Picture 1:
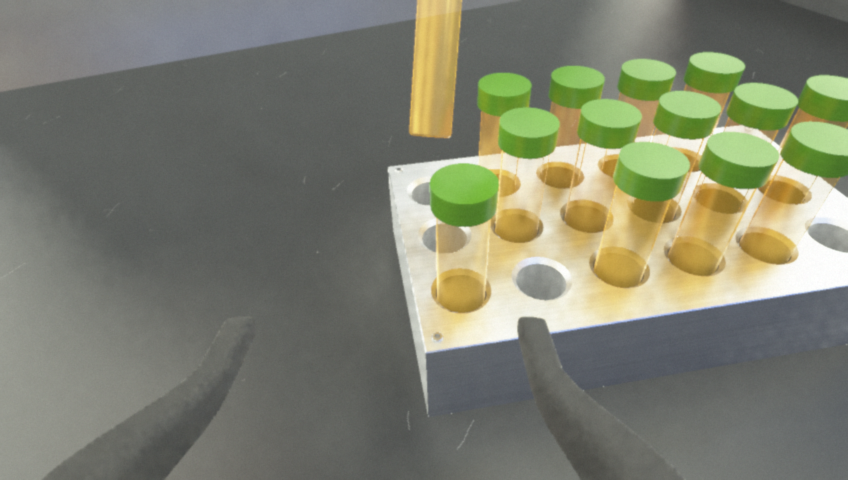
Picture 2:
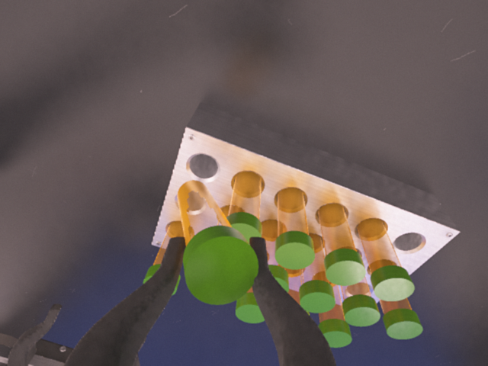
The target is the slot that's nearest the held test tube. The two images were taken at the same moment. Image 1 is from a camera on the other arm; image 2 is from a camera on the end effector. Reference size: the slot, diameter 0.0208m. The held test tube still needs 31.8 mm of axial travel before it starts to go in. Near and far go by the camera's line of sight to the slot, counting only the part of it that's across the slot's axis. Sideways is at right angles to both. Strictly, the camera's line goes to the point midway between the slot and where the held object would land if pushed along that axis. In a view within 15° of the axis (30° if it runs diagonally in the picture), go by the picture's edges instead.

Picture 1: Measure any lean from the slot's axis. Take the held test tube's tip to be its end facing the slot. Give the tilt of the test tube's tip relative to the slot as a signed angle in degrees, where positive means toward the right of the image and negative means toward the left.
-5°
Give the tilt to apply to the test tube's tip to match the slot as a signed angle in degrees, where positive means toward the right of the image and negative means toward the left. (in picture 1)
+5°
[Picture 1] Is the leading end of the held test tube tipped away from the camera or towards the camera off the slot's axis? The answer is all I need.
towards
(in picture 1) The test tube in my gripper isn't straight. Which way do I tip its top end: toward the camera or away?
Toward the camera.
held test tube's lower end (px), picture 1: (430, 136)
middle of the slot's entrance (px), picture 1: (431, 190)
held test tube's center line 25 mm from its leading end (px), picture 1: (433, 81)
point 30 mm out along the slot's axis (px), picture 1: (430, 139)
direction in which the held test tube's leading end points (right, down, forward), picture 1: [-0.07, 0.98, 0.21]
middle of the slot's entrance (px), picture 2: (203, 168)
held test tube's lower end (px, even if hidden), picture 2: (193, 195)
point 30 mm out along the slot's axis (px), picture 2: (193, 193)
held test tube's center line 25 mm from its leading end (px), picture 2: (197, 206)
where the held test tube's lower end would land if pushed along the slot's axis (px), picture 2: (203, 168)
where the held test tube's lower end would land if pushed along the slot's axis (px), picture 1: (431, 190)
